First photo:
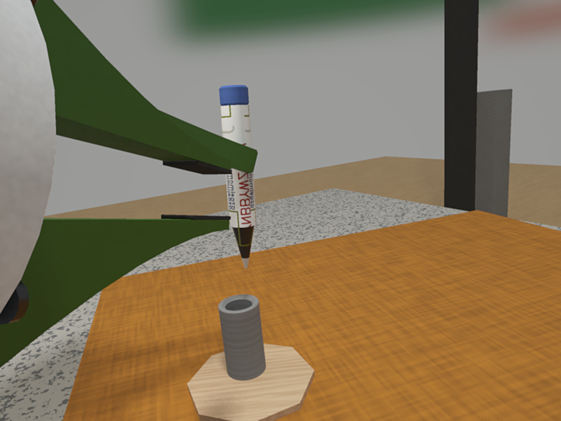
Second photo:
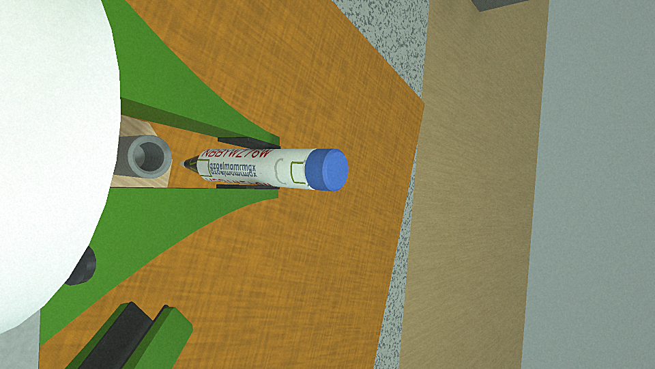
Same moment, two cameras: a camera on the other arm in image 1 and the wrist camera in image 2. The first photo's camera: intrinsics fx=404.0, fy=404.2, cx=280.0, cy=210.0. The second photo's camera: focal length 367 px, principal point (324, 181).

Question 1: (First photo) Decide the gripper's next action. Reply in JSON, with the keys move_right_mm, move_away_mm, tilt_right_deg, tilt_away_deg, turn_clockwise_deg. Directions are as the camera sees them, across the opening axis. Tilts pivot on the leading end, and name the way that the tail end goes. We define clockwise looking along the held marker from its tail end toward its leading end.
{"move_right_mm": -6.2, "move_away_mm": -0.1, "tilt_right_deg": -3, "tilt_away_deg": -1, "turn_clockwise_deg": 0}

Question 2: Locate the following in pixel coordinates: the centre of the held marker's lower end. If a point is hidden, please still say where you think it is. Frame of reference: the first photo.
(246, 268)

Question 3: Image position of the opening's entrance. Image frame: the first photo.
(238, 302)

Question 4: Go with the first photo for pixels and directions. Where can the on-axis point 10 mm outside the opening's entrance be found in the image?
(236, 285)

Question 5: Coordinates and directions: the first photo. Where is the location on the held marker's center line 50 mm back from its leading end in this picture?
(239, 171)

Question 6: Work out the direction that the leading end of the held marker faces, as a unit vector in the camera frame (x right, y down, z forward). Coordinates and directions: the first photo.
[0.05, 0.98, 0.20]

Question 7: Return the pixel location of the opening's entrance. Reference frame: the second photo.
(151, 156)

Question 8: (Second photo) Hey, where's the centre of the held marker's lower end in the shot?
(180, 163)

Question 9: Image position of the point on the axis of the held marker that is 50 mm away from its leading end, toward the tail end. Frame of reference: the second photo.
(252, 166)

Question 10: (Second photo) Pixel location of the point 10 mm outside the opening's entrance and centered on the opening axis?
(160, 157)

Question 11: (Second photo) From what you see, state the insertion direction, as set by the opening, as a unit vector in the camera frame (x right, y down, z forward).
[-0.76, -0.05, 0.65]

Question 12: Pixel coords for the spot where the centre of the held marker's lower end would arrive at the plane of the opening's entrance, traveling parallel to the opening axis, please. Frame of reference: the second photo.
(162, 162)

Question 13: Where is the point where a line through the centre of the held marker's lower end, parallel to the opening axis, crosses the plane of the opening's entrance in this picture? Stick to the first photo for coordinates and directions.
(250, 301)

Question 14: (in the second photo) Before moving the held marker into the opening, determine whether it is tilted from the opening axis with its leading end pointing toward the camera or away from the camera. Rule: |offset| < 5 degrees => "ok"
ok

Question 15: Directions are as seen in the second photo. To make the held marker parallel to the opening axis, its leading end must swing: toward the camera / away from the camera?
away
